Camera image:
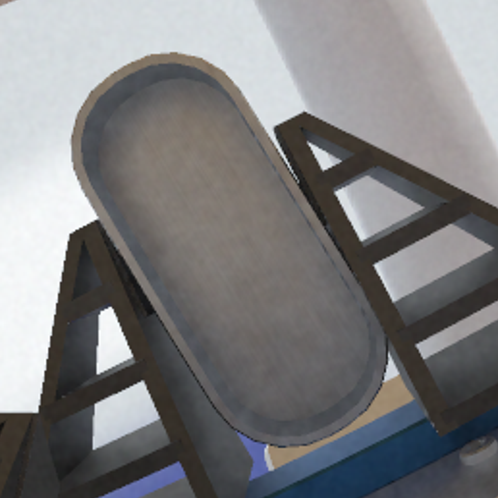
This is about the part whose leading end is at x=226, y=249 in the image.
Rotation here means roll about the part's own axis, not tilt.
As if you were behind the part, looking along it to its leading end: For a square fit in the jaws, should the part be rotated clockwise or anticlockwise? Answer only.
anticlockwise

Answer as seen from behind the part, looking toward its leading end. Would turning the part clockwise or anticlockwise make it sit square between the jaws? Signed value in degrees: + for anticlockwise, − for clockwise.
4

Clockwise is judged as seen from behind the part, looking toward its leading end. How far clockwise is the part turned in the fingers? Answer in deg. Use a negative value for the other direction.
4

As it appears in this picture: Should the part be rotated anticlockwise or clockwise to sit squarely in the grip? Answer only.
clockwise
